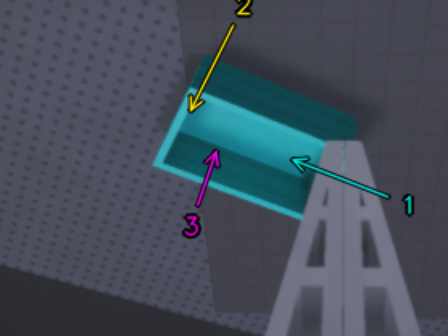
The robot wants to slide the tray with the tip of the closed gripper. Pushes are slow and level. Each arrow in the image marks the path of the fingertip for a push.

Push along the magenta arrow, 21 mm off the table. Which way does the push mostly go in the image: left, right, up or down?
up

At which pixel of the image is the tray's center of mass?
[258, 135]

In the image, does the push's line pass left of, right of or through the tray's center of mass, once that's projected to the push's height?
Left of it

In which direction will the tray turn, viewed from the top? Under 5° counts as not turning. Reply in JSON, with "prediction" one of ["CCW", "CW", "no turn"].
{"prediction": "CW"}
